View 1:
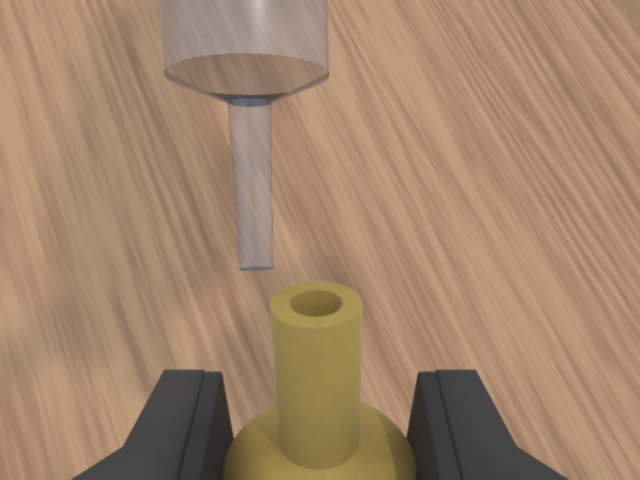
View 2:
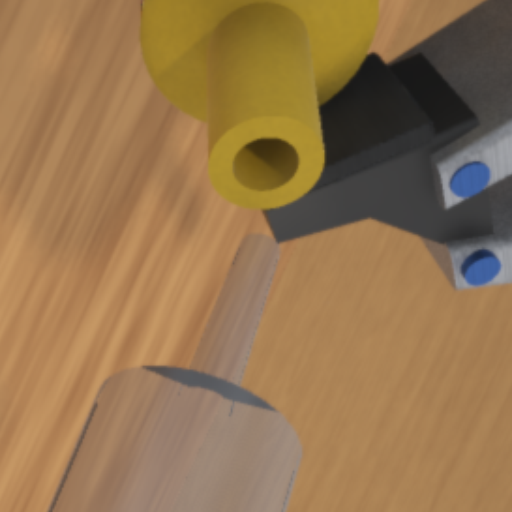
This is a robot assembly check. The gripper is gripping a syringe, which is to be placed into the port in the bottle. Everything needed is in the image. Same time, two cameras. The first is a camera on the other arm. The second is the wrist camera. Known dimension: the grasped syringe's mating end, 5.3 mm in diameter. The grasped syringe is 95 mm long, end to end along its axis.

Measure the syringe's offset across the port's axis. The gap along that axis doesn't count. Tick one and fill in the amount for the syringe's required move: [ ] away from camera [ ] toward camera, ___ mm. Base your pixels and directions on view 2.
Toward camera, 7.8 mm
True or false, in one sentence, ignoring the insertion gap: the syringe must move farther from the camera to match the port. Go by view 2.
False, it must not move farther from the camera.
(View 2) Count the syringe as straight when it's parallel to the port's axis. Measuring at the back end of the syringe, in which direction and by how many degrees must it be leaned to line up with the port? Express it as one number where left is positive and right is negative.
-17.0°
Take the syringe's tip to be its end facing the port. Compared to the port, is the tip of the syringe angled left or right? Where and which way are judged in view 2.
Right.
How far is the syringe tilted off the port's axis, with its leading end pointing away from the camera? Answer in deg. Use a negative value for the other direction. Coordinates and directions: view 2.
-4.4
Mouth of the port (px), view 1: (316, 302)
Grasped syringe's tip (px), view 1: (256, 268)
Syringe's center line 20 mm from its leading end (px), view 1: (249, 105)
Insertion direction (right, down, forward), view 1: [0.02, 0.92, 0.38]
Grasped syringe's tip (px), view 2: (260, 247)
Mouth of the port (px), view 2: (265, 164)
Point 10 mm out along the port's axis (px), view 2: (269, 231)
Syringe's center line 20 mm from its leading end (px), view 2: (205, 401)
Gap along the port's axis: 3.5 mm
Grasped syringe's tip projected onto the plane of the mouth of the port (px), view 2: (259, 225)
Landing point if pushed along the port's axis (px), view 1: (258, 293)
